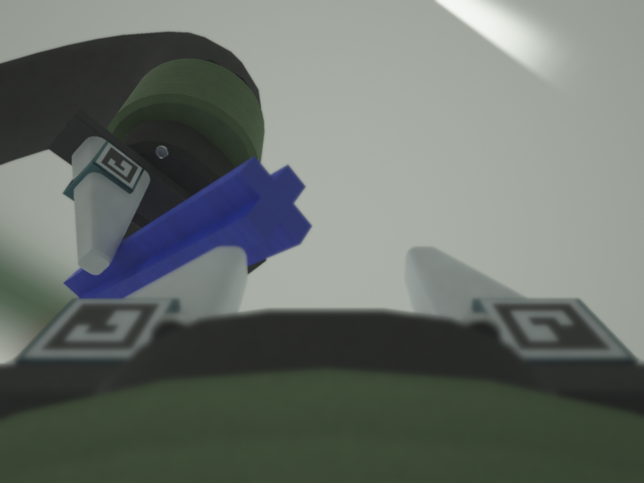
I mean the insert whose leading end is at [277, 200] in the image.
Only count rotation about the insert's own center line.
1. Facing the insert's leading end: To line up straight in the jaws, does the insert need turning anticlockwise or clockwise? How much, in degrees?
13° anticlockwise
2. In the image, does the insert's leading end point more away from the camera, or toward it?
toward
